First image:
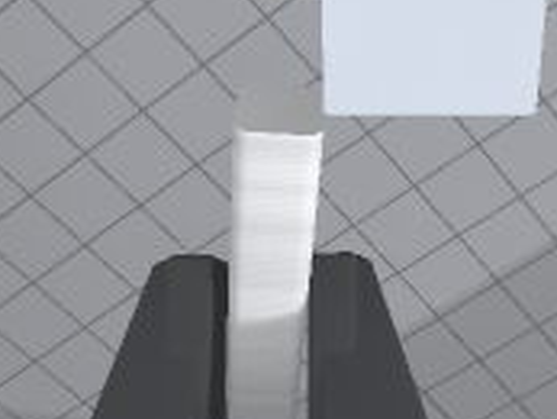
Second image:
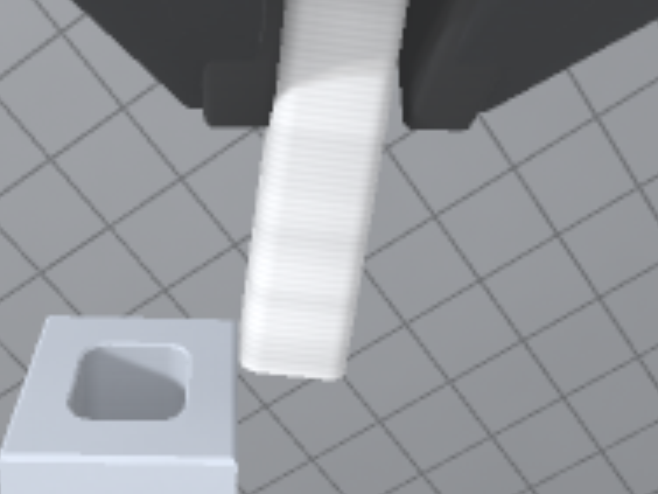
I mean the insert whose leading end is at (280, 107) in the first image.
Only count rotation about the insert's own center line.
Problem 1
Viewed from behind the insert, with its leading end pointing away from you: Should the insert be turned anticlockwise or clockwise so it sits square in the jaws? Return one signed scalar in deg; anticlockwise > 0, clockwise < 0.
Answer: 0
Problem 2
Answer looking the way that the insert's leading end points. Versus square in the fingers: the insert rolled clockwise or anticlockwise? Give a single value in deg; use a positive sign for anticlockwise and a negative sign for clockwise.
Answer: 0
